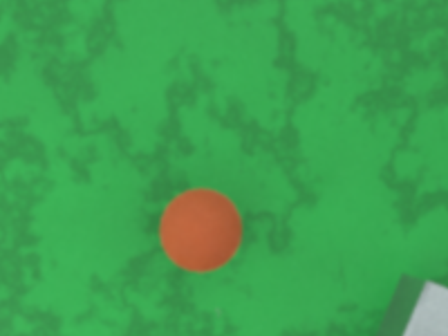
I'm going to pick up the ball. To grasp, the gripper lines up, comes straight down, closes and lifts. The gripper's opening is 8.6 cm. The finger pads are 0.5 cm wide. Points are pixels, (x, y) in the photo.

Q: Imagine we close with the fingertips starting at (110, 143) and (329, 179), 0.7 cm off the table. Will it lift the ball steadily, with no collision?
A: No
